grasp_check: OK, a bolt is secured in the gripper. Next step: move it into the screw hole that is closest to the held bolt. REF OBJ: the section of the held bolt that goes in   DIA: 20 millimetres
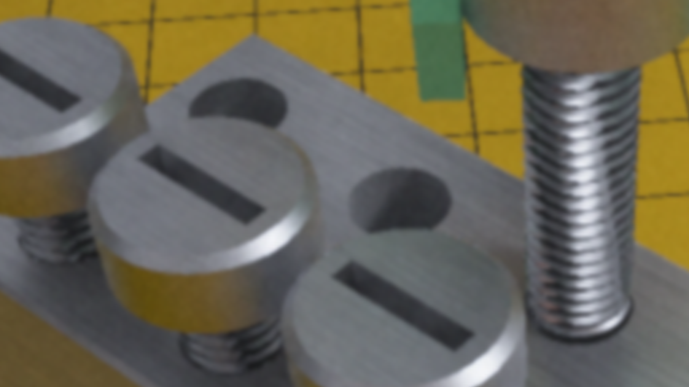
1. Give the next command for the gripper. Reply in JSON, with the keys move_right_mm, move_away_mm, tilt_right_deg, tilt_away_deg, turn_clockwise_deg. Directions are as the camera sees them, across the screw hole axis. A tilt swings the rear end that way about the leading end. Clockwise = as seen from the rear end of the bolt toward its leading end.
{"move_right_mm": 0.0, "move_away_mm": -0.2, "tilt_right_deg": 0, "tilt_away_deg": 0, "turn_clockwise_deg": 0}
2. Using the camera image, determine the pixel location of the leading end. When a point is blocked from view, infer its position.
(578, 299)
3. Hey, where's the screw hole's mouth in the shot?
(578, 304)
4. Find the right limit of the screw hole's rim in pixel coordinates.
(633, 305)
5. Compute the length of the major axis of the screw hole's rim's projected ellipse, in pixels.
110 px
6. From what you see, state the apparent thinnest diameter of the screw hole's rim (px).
79 px
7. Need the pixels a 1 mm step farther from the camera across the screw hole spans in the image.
3.9
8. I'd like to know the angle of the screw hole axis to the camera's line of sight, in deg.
44 deg
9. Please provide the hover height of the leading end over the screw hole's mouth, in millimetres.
1.2 mm
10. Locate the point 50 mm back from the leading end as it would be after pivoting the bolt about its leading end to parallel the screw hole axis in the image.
(579, 85)
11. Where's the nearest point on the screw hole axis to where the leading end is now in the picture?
(578, 300)
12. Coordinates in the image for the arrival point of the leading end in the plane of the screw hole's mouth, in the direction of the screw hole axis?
(578, 304)
